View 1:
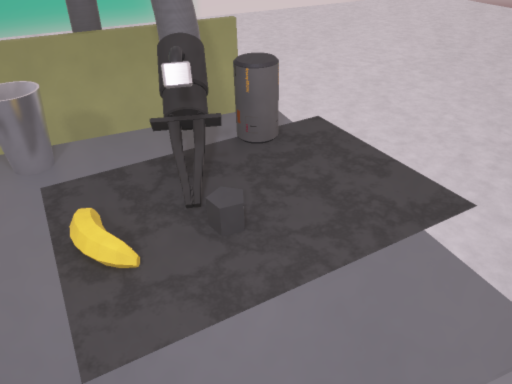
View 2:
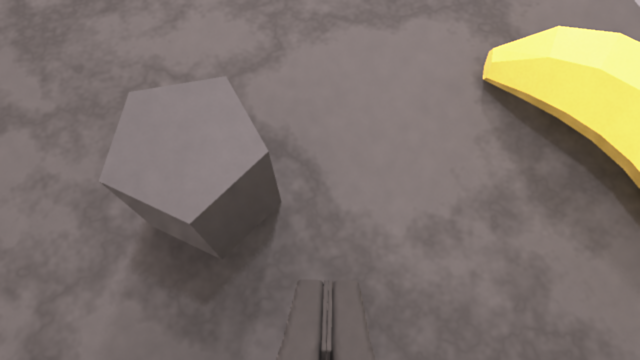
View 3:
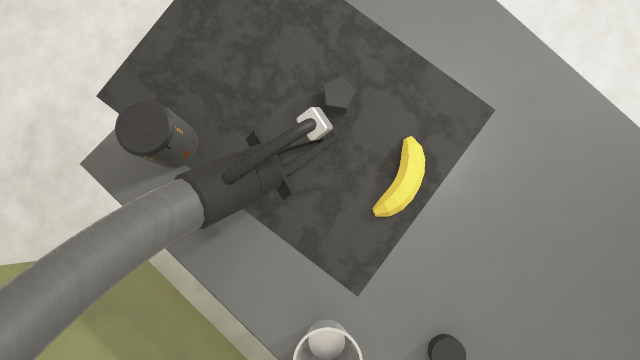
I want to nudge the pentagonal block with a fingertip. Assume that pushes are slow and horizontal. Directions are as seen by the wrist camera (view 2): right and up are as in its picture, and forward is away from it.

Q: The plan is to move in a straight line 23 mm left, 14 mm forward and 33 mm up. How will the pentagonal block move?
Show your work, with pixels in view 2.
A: The push goes from [327, 298] to [254, 183].
In view 2, it goes mostly up.
The center of mass is at [201, 171]. Projected to the push's height, it's at [210, 187].
The push's line passes right of the center of mass.
Pushing up, right of the center of mass, turns it counterclockwise.
Answer: It slides, and turns counterclockwise by about 25° (seen from above).
